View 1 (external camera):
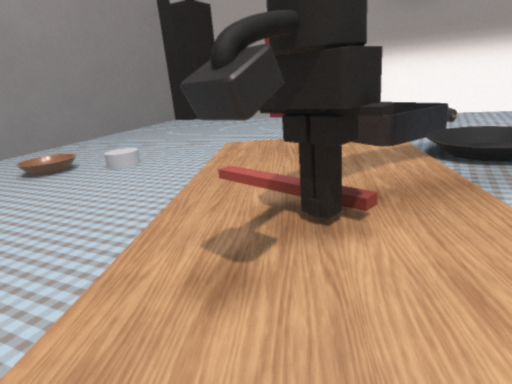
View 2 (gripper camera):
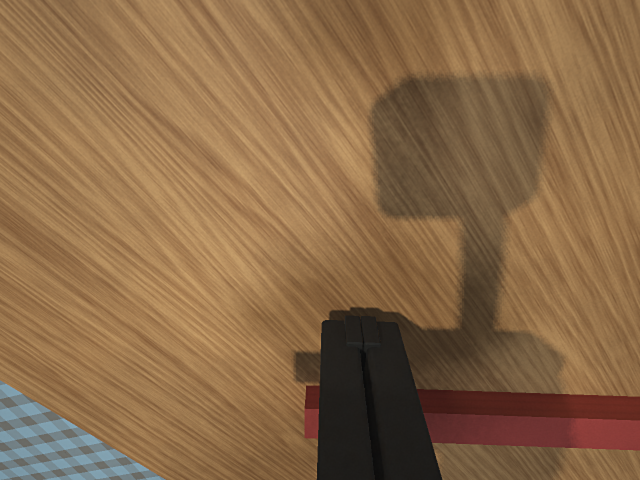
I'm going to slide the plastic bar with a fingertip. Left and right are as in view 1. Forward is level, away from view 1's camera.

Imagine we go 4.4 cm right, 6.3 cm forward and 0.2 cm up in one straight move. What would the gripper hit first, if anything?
The plastic bar
